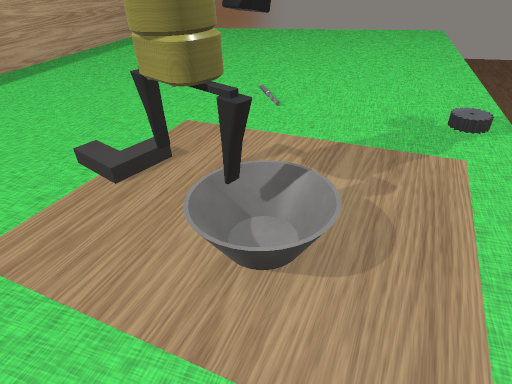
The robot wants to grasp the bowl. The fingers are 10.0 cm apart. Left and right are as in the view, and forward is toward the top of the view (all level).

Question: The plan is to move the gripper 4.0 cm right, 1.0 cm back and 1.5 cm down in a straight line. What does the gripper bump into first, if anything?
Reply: Nothing
